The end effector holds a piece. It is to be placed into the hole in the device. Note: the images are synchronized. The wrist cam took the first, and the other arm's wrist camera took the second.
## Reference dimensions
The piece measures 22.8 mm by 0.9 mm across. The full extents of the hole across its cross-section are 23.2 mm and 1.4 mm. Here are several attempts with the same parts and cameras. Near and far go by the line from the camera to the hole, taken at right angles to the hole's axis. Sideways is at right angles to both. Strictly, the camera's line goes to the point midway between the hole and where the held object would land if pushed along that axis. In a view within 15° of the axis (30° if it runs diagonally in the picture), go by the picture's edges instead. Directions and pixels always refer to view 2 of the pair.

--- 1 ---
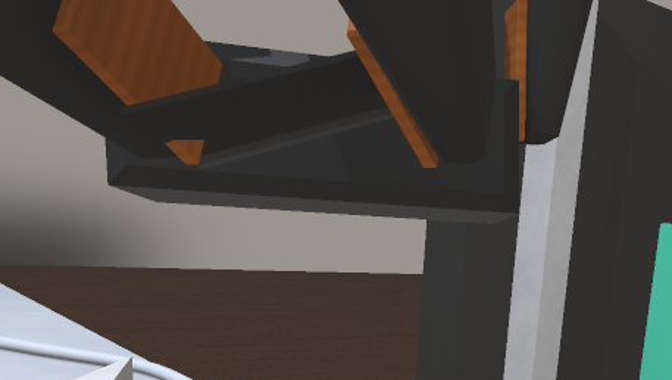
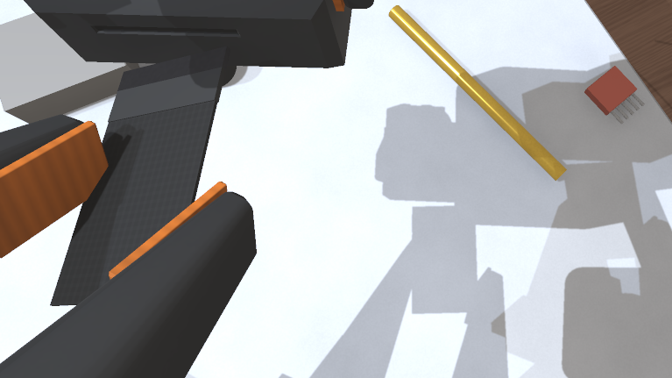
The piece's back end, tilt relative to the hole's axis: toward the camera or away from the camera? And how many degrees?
0.0°

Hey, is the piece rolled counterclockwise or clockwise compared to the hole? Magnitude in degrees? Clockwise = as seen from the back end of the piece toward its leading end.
counterclockwise, 21.1°

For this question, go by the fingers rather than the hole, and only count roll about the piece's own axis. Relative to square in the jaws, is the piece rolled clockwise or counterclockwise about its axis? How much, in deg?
counterclockwise, 19.5°
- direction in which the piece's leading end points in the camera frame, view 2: [0.03, -0.91, 0.41]

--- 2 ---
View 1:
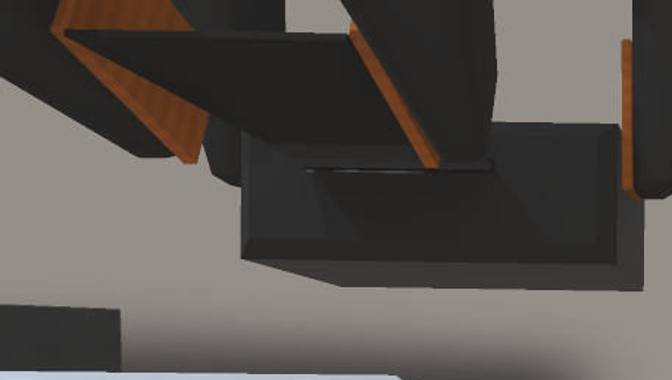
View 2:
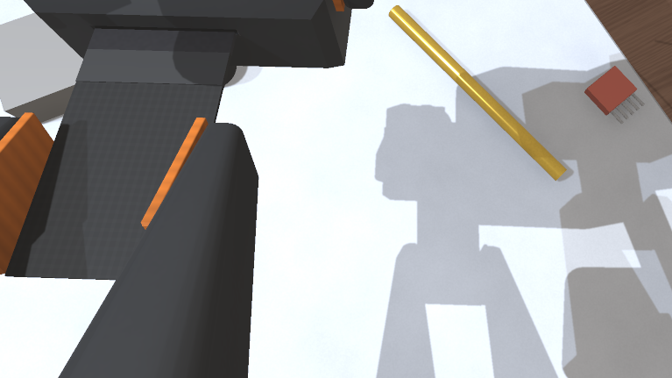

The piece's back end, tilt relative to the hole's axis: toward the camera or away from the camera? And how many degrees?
0.0°

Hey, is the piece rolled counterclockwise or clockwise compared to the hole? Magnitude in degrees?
0.0°

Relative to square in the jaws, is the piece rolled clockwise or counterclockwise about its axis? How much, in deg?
0.0°
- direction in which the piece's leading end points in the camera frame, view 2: [0.03, -0.91, 0.41]

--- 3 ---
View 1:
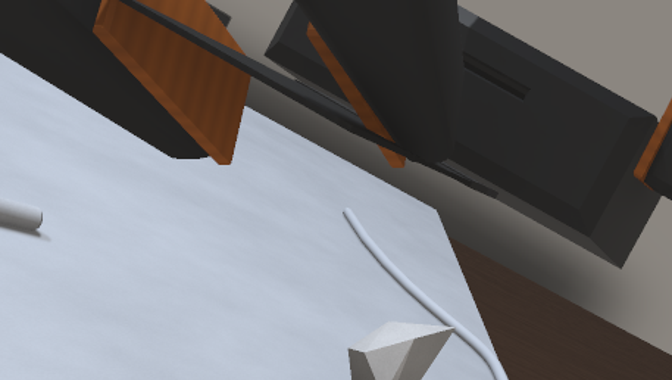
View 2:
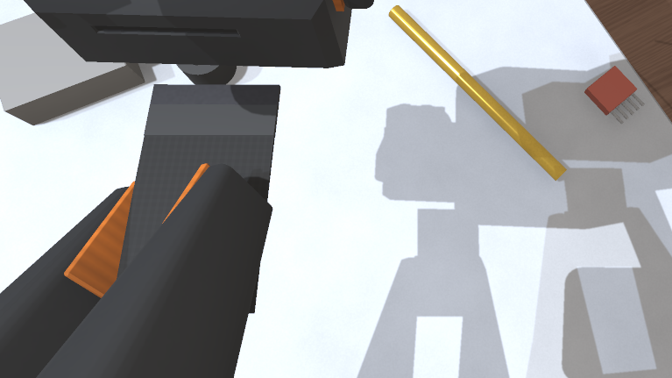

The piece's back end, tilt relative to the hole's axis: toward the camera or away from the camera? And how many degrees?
away, 3.3°

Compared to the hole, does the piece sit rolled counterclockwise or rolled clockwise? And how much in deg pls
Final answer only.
clockwise, 0.4°

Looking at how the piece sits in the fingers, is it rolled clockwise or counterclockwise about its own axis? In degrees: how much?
clockwise, 28.7°
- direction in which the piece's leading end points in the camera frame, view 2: [0.00, -0.94, 0.33]

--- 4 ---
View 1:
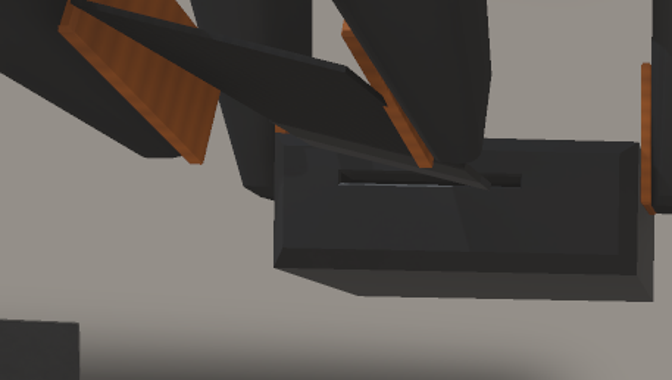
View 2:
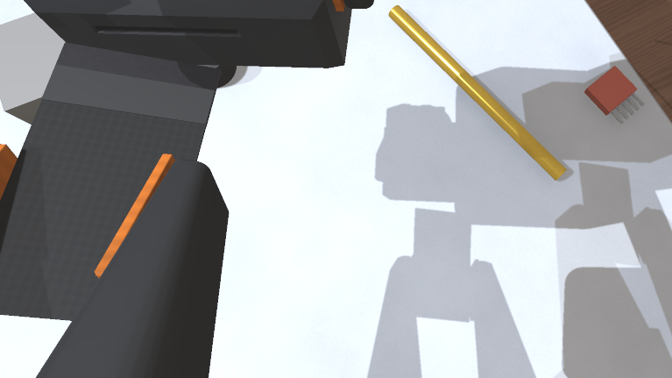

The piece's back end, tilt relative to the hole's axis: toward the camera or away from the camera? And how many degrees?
away, 1.9°

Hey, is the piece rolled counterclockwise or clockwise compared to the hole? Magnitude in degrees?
clockwise, 13.1°

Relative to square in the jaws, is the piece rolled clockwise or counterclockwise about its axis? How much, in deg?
clockwise, 13.1°
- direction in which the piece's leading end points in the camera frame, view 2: [0.06, -0.92, 0.39]

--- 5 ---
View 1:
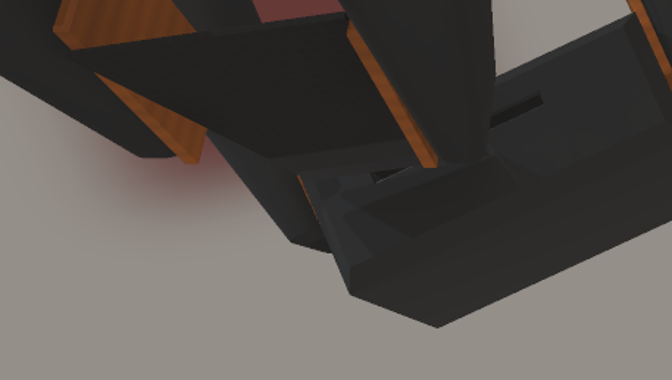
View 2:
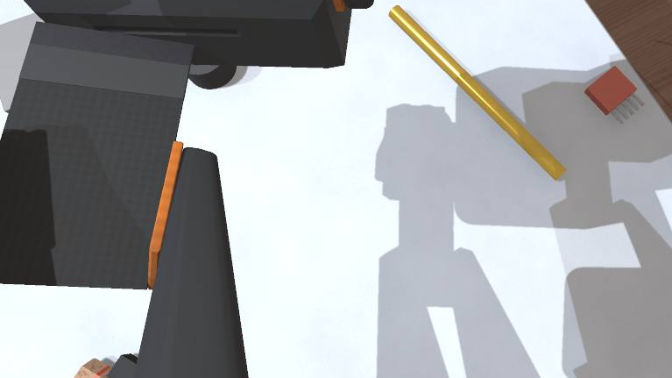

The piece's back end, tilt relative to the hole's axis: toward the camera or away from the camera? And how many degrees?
away, 3.4°

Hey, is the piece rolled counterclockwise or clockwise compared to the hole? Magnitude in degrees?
clockwise, 16.3°

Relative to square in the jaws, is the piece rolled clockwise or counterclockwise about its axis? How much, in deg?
counterclockwise, 8.9°
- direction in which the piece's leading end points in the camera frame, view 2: [0.01, -0.94, 0.33]

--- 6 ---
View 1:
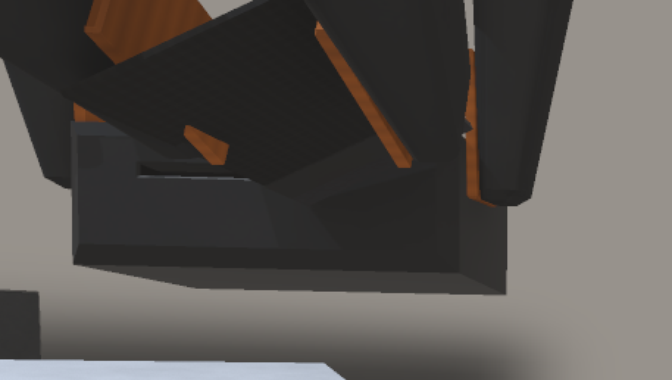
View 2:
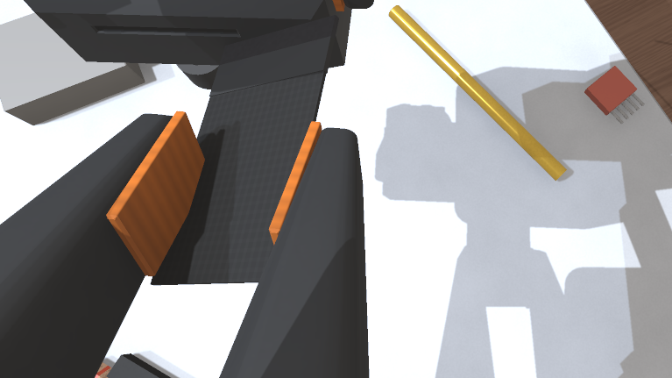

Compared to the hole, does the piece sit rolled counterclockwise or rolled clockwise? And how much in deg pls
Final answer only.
counterclockwise, 25.5°

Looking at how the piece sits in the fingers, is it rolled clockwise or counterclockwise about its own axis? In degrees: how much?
counterclockwise, 25.5°
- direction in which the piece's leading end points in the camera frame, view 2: [0.09, -0.90, 0.42]
